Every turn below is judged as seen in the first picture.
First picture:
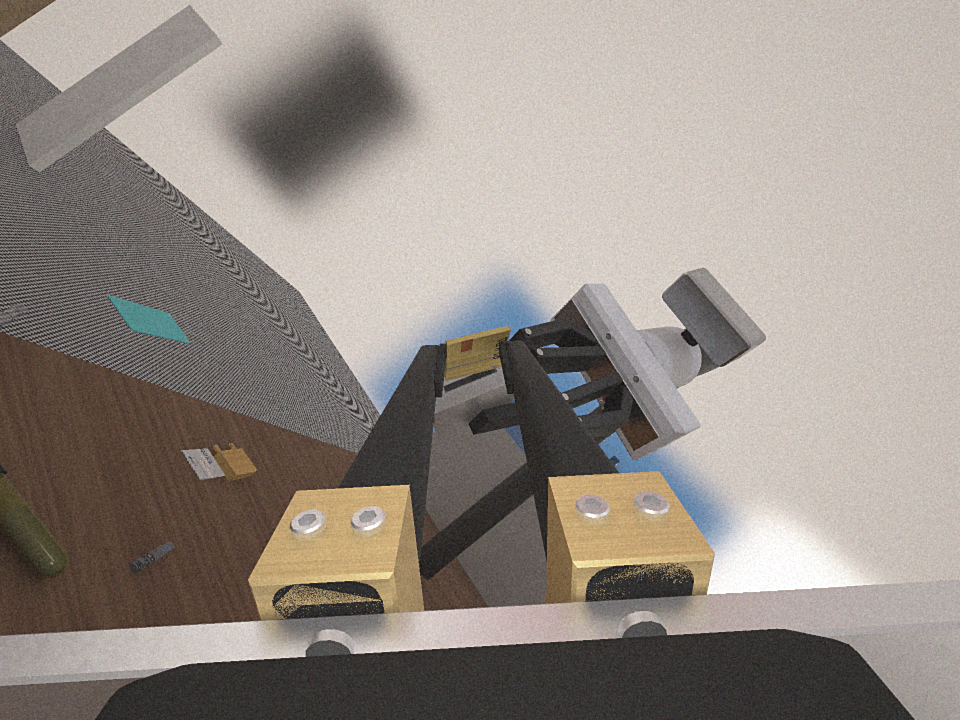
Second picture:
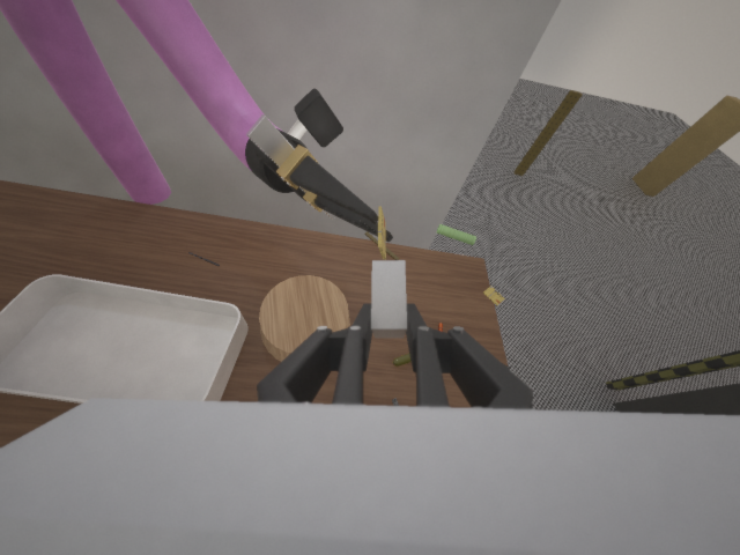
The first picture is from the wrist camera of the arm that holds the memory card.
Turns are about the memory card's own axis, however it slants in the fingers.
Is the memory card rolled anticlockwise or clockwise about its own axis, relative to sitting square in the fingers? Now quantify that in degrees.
15° anticlockwise
